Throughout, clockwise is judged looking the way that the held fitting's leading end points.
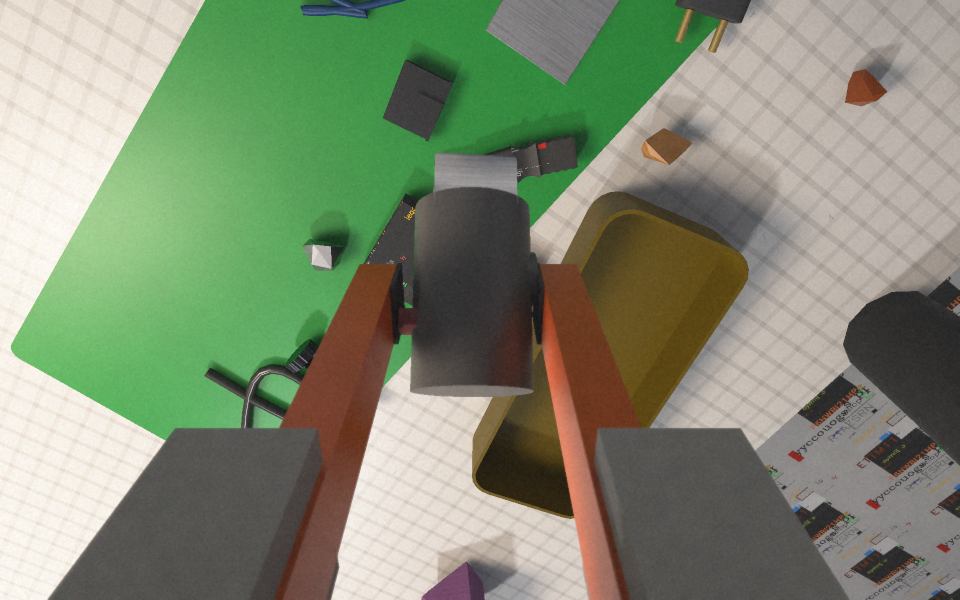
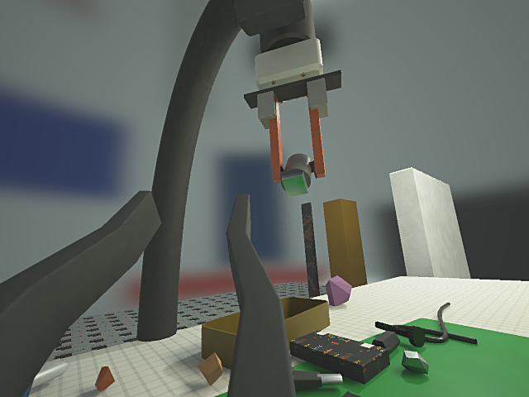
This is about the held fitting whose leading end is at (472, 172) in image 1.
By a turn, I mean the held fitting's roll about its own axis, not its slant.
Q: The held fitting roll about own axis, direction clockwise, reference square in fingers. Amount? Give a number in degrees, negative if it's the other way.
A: +5
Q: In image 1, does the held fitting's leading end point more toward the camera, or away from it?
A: Away
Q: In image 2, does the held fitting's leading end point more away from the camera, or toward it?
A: Toward
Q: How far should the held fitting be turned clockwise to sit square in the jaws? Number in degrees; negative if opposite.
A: -5
